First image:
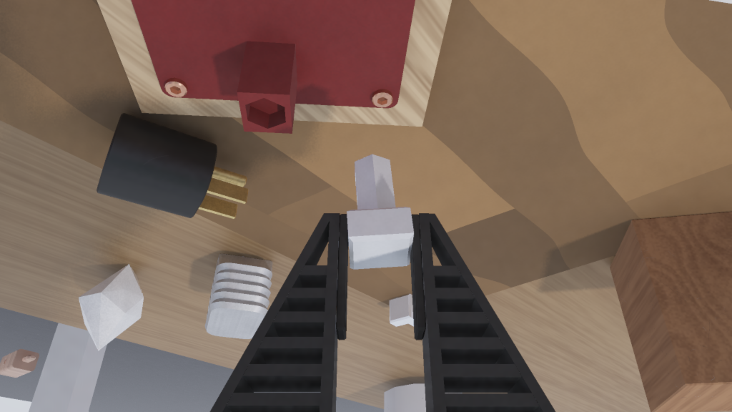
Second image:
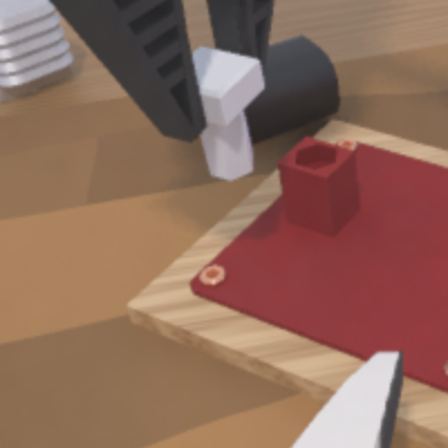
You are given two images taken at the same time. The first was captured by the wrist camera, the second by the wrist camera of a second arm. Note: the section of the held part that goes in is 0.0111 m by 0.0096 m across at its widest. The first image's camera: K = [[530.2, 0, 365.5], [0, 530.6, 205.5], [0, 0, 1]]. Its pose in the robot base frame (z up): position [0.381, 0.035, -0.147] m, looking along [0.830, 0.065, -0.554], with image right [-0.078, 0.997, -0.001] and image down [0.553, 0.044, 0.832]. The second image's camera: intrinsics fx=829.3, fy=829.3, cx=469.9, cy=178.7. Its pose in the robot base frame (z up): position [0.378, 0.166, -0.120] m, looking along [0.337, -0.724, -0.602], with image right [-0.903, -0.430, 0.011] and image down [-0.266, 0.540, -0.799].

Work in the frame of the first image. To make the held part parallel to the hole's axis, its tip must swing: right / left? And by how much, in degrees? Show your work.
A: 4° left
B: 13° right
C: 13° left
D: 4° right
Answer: Tip at (371, 165)
20 mm back along its center line: (377, 225)
If it were straight, that would be at (372, 226)
The difference has a component of 5.4 px right
At about 3.89 px/mm, that's 5.4 / 3.89 = 1.4 mm
Its tail end leans asin(1.4 / 20) = 4° that way, so its tip points left
Answer: D
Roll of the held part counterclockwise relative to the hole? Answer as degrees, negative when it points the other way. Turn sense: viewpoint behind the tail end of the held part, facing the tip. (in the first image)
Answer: 4
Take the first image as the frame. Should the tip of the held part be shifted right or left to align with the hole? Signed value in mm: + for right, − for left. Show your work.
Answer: Tip at (371, 165), hole at (265, 113)
Gap along the axis ≈ 15.7 mm
Pushed straight in, it lands at (371, 122)
Its miss has a component of 106.0 px right
Scale that way ≈ 3.46 px/mm
Offset = 106.0 / 3.46 = 30.6 mm
Answer: -30.6
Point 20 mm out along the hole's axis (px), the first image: (258, 169)
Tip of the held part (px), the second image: (233, 168)
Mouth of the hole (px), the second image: (316, 156)
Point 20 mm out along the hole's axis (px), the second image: (308, 94)
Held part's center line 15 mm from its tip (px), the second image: (220, 117)
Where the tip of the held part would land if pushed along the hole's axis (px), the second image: (243, 218)
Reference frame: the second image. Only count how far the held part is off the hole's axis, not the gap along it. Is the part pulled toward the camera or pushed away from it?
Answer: pulled
